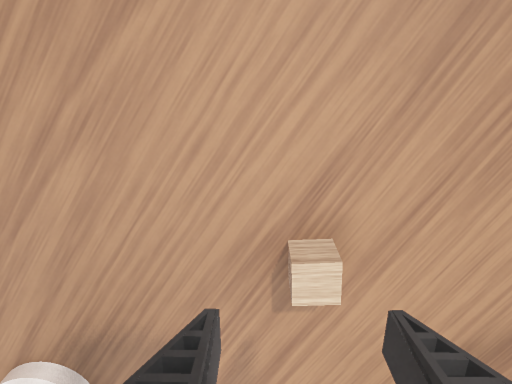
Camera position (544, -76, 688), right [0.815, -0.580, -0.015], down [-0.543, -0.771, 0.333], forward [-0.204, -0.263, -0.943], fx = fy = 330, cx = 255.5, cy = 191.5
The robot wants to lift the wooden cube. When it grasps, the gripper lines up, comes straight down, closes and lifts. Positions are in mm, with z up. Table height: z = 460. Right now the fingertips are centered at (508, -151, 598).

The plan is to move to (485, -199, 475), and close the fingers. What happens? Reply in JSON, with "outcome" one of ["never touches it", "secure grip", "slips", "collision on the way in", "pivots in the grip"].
{"outcome": "collision on the way in"}
